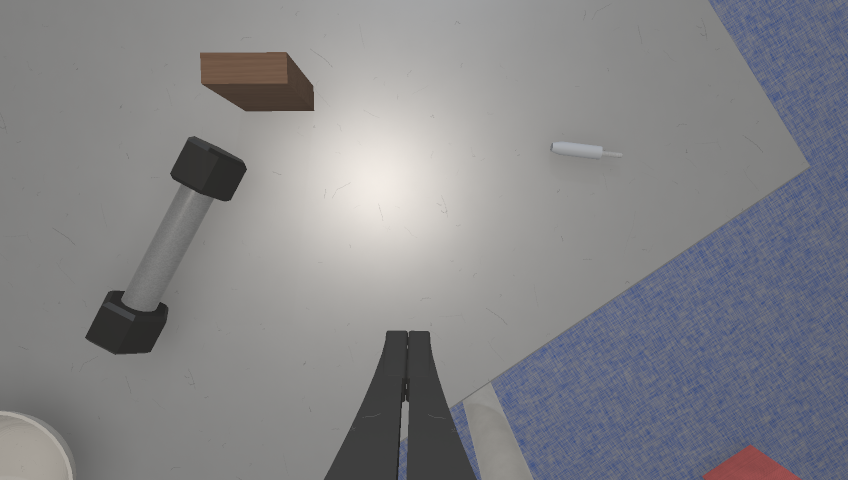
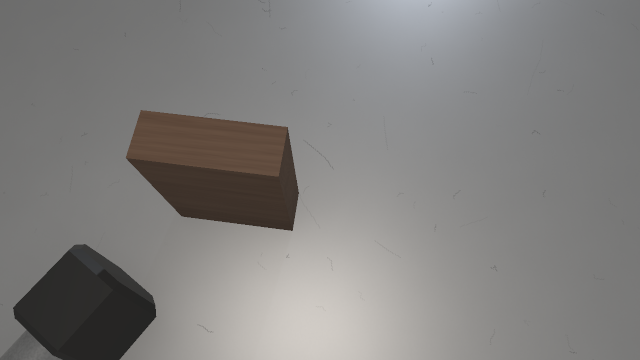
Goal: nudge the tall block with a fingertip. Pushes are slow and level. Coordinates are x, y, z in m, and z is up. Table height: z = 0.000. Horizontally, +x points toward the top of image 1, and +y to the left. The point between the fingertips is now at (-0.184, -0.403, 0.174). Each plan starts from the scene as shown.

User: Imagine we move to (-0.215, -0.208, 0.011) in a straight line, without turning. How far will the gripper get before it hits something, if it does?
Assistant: About 0.238 m

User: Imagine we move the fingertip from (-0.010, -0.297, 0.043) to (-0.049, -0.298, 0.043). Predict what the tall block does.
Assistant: It starts to tip over.
